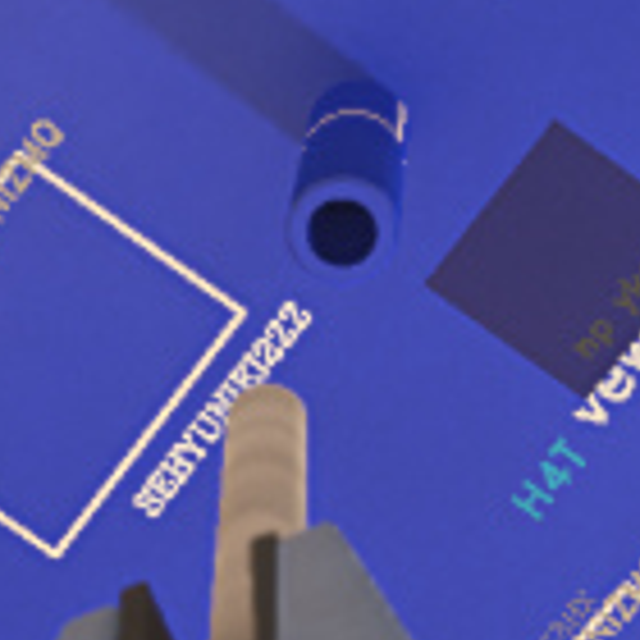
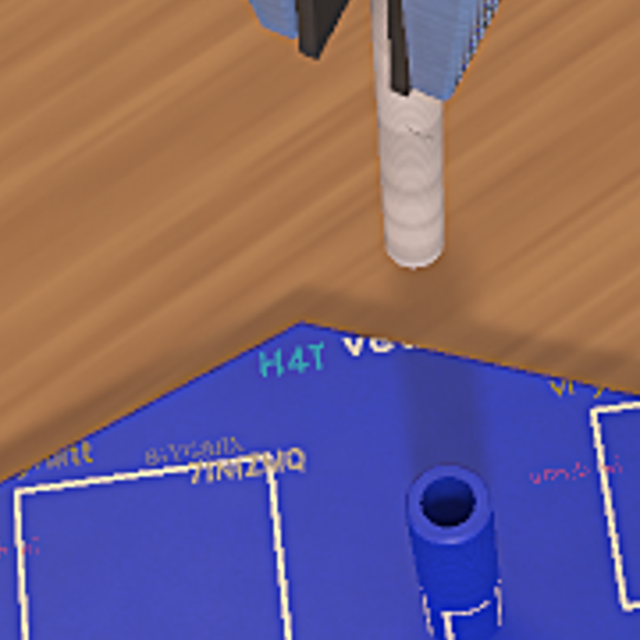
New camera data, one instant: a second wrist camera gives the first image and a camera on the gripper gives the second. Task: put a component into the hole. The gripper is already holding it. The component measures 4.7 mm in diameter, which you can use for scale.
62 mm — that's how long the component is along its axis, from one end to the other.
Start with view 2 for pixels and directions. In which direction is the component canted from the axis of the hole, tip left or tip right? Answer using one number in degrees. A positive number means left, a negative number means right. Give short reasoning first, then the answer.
Tip at [414, 241]
20 mm back along its center line: [409, 106]
If it were straight, that would be at [394, 99]
The difference has a component of 13.6 px right
At about 14.04 px/mm, that's 13.6 / 14.04 = 1.0 mm
Its back end leans asin(1.0 / 20) = 3° that way, so its tip points left
Final answer: 3

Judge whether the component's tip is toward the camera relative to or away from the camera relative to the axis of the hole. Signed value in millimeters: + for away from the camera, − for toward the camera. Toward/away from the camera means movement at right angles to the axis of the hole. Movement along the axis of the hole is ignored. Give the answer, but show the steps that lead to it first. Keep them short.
View 2: tip at [414, 241], hole at [448, 502]
View 1: tip at [266, 421], hole at [342, 232]
Let g be the gap along the axis, d the offset away from view 2's camera, and s the offset to the right in view 2
s ≈ 0.3 mm
In view 2 it looks 20.9 mm out along the axis: 0.4 g + 0.92 d = 20.9
In view 1 it looks 11.7 mm out along the axis: 0.3 g - 0.44 d - 0.85 s = 11.7
Solving: g = 44.7 mm, d = 3.3 mm
Final answer: 3.3

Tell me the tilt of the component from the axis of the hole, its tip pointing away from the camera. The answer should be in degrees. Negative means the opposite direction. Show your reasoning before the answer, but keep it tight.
Tip at [414, 241]
20 mm back along its center line: [409, 106]
If it were straight, that would be at [394, 99]
The difference has a component of 9.0 px toward the camera
At about 12.01 px/mm, that's 9.0 / 12.01 = 0.7 mm
Its back end leans asin(0.7 / 20) = 2° that way, so its tip points away from the camera
Final answer: 2
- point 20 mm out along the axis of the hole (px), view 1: [328, 319]
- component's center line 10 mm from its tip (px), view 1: [264, 483]
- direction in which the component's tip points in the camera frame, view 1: [0.05, -0.29, 0.96]
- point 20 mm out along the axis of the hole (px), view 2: [435, 412]
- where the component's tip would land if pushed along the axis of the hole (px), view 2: [446, 472]
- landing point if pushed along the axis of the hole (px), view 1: [310, 206]

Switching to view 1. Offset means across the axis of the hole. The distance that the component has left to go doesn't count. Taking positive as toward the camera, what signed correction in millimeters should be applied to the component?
-1.6 mm
